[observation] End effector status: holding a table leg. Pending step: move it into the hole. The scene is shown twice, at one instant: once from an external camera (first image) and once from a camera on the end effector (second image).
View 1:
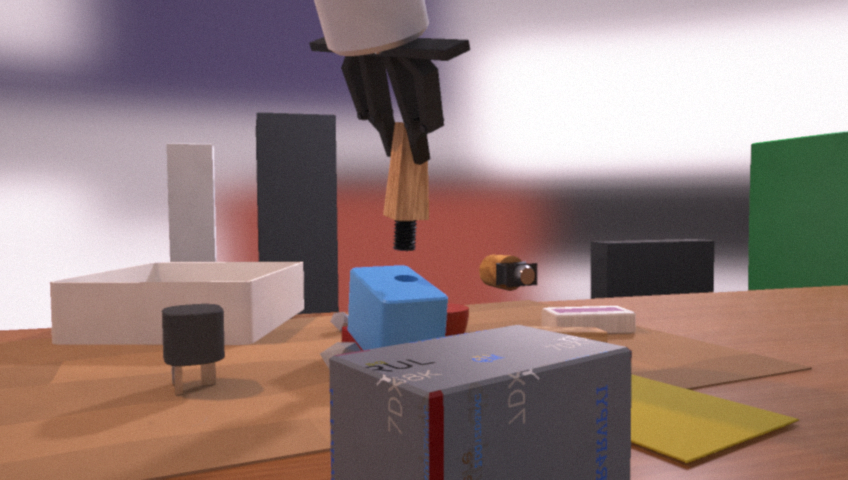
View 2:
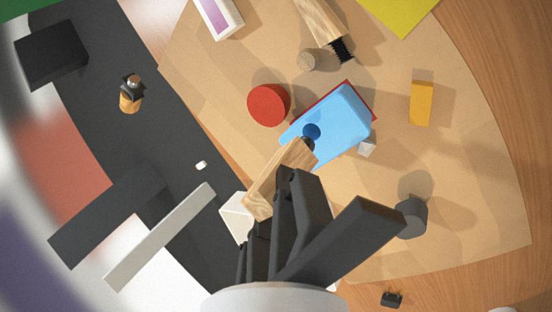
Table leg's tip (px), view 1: x=404, y=249
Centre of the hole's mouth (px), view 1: x=406, y=278
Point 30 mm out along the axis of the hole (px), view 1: x=408, y=236
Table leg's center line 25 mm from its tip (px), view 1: x=406, y=212
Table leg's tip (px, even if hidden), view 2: x=306, y=144
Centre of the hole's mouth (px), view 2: x=311, y=132
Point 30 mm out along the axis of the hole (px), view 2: x=301, y=145
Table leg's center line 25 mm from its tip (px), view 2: x=295, y=158
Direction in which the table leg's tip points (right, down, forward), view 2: [0.41, -0.47, 0.78]
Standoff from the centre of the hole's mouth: 2.08 cm
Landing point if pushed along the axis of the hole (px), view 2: x=312, y=135
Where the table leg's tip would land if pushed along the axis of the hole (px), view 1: x=402, y=278
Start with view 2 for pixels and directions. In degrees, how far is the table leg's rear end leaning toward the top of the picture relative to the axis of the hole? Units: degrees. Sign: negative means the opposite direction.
-2
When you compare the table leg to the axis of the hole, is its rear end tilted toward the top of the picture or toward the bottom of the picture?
Down
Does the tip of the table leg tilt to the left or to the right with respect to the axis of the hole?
Right
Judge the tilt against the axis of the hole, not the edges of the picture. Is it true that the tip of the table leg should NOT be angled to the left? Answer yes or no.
no
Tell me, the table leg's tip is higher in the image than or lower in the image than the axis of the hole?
Lower
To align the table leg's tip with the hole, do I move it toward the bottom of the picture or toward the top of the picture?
Up
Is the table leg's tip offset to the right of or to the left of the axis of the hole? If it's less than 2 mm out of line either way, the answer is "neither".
neither
